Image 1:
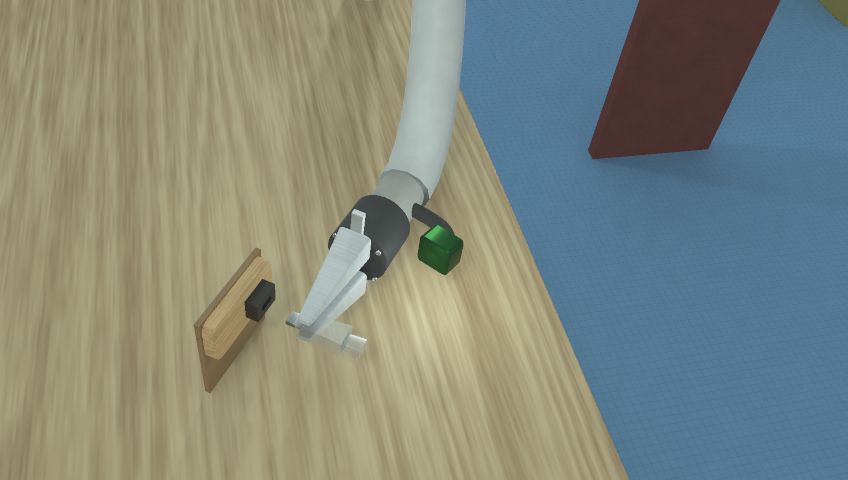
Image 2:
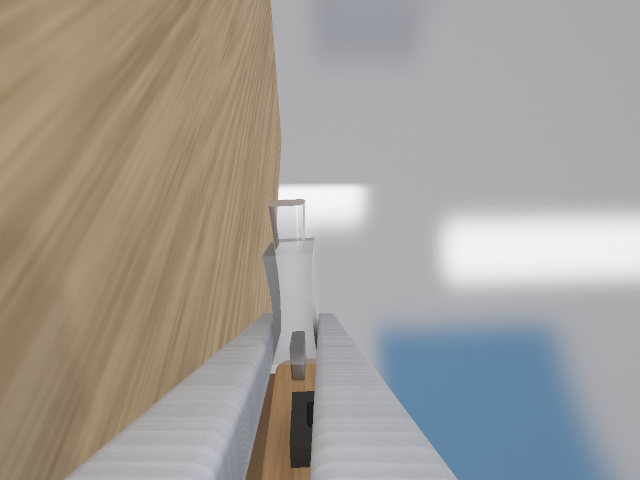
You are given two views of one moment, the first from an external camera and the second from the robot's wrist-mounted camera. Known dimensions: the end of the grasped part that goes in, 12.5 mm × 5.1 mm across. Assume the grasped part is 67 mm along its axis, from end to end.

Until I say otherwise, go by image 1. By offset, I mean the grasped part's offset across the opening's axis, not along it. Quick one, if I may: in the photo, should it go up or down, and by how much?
Up, 3 mm
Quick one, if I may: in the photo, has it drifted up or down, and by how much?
Down, 3 mm
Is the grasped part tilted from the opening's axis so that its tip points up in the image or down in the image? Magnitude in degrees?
0°
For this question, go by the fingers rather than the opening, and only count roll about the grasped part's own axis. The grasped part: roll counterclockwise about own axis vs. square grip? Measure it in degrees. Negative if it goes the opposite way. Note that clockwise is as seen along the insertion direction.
0
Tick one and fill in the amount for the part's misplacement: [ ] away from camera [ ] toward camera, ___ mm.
Away from camera, 5 mm
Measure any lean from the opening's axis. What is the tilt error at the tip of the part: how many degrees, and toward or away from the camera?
2° toward the camera
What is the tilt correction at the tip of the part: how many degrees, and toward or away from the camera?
2° away from the camera
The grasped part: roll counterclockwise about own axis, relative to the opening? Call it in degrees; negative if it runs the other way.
-4
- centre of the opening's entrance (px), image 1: (266, 303)
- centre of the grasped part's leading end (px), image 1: (289, 317)
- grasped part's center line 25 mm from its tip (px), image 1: (316, 328)
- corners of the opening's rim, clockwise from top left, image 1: (271, 294), (271, 299), (262, 311), (262, 306)
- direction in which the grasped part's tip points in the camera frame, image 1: [-0.92, -0.36, 0.16]
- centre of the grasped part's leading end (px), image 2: (299, 370)
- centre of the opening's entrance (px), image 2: (315, 413)
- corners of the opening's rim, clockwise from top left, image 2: (306, 401), (322, 400), (324, 426), (307, 427)
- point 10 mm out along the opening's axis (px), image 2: (314, 392)
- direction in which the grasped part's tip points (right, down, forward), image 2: [0.04, 0.96, 0.26]
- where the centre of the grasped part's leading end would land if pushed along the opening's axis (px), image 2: (300, 414)
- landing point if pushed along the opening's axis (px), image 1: (266, 307)
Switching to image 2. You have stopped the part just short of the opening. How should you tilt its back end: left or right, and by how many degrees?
Right, 2°
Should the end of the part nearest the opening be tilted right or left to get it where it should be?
left
